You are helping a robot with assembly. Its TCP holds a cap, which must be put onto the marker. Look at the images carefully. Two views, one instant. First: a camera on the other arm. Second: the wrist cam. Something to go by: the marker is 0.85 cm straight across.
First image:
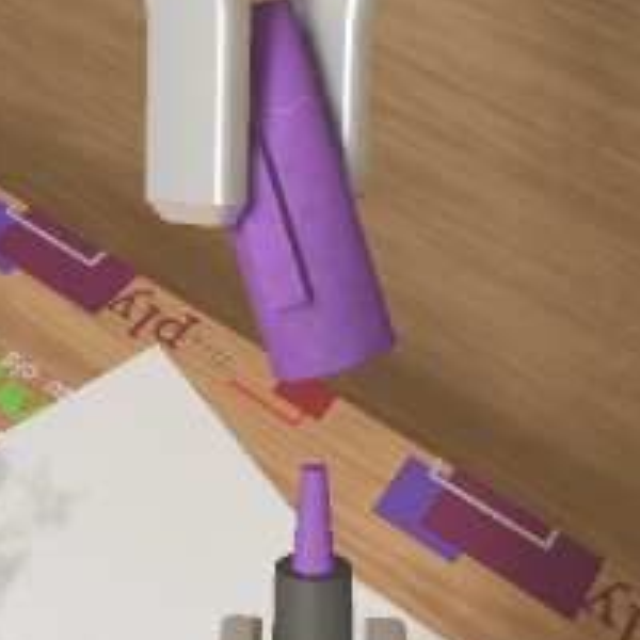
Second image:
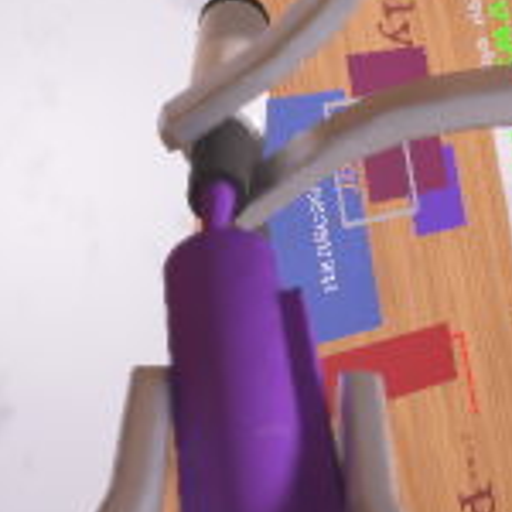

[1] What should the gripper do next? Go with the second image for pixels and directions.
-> Tilt the cap's rear end 9° left and 15° toward the camera, pivoting on its leading end. Shift the cap 1.0 mm left and 3.4 mm away from the camera. Then push it straight on.
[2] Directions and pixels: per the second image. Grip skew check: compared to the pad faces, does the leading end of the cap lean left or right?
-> left
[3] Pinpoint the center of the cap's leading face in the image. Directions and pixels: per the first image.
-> (336,361)
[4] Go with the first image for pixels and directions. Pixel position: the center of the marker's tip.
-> (313,467)
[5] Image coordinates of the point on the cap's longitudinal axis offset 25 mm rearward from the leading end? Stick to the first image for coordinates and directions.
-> (259,111)
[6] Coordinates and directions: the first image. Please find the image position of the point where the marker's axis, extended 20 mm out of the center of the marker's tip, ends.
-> (315,265)
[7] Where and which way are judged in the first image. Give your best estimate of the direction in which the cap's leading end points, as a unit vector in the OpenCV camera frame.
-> [0.29, 0.96, 0.00]
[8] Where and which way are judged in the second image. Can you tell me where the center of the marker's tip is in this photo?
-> (213,238)
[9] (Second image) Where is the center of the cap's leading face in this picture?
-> (219,266)
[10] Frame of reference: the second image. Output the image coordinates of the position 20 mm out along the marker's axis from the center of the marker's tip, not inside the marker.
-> (202,343)
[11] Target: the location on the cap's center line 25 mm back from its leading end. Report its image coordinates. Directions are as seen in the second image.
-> (245,479)
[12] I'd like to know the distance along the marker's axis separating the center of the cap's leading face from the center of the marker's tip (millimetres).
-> 11.2 mm
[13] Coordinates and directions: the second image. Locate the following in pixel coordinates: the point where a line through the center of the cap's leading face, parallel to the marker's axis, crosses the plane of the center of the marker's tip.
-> (223,213)
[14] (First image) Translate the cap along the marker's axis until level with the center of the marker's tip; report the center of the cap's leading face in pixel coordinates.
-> (335,476)
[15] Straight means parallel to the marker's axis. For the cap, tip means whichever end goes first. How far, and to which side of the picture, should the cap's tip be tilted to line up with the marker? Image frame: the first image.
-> 18° to the left
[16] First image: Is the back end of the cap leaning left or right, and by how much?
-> Left, 18°
